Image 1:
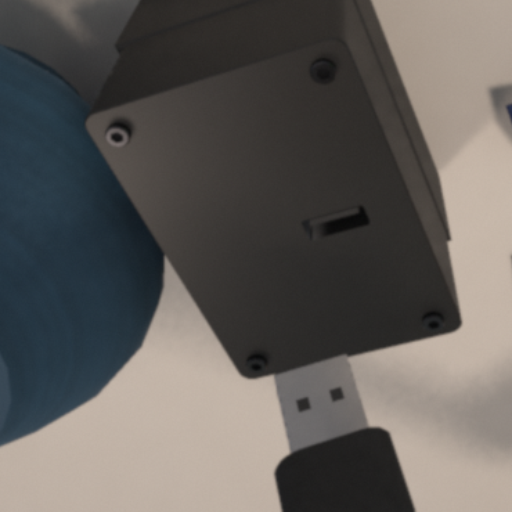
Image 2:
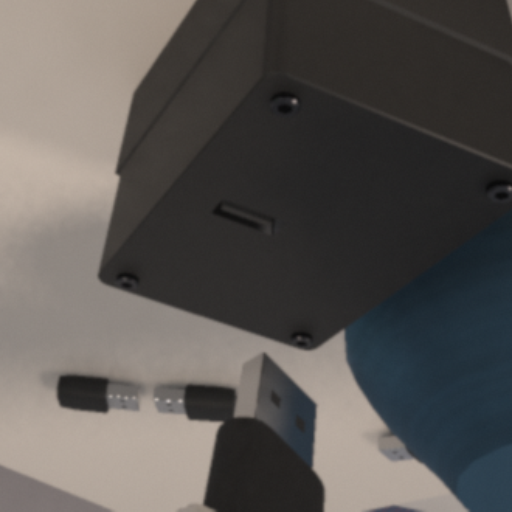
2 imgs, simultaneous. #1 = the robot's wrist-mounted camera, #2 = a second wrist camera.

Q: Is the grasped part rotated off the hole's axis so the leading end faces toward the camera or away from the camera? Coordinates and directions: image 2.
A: away
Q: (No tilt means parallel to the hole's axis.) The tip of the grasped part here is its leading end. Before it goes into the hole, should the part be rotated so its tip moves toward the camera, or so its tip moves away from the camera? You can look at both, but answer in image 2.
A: It should be rotated so its tip moves toward the camera.
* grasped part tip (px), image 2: (280, 383)
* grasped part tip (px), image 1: (310, 370)
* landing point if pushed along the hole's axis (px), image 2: (285, 218)
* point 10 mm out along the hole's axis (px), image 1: (335, 263)
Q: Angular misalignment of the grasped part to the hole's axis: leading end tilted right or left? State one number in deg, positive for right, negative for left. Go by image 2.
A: 4
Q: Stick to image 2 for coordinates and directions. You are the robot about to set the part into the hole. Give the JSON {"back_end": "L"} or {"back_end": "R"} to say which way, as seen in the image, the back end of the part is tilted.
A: {"back_end": "L"}
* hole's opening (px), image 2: (248, 217)
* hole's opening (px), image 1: (335, 222)
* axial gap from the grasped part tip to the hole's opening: 26.9 mm
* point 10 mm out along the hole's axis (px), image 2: (244, 272)
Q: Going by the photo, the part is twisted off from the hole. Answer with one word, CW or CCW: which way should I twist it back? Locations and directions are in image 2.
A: CCW
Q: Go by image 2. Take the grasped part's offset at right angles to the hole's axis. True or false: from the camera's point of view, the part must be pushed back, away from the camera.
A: True
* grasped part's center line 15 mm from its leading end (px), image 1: (338, 472)
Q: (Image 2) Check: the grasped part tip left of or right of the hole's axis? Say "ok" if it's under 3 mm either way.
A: right
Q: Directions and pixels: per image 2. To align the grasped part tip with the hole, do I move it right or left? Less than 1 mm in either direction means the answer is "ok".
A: left
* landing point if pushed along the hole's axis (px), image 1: (315, 243)
